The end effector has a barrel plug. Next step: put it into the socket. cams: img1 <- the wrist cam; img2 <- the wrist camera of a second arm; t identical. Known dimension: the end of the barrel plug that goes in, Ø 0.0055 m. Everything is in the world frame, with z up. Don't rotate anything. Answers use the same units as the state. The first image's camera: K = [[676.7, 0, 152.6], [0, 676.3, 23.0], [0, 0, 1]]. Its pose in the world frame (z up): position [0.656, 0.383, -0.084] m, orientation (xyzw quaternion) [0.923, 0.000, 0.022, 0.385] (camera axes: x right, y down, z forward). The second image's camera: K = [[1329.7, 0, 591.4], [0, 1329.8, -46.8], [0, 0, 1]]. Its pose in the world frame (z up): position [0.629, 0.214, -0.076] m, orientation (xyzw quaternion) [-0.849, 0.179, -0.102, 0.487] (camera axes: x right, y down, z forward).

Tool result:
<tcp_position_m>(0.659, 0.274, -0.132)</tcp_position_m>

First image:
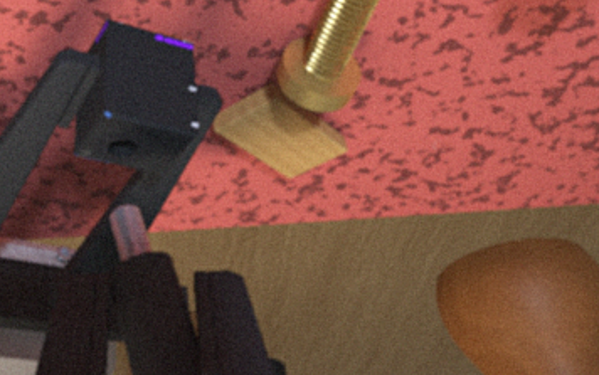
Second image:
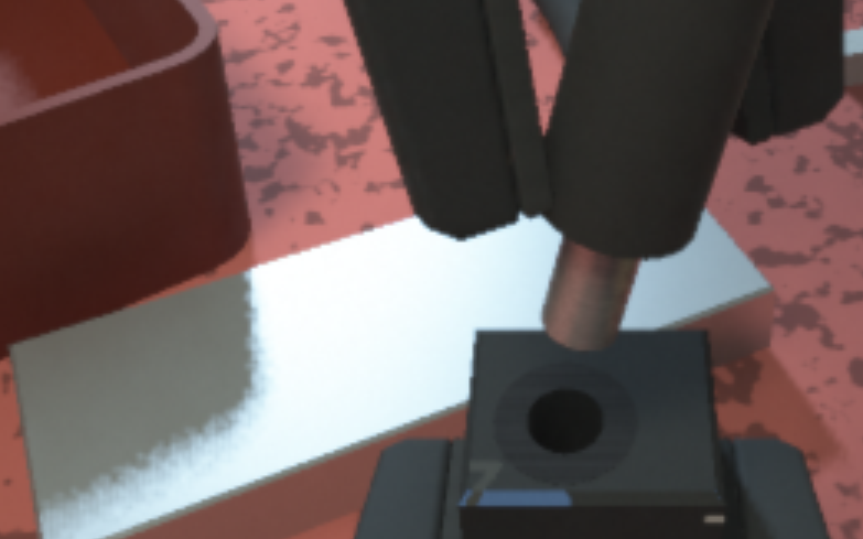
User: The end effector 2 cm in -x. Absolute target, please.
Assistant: (0.639, 0.274, -0.132)

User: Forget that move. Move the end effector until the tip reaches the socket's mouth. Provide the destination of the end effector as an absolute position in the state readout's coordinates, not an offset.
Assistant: (0.659, 0.276, -0.144)
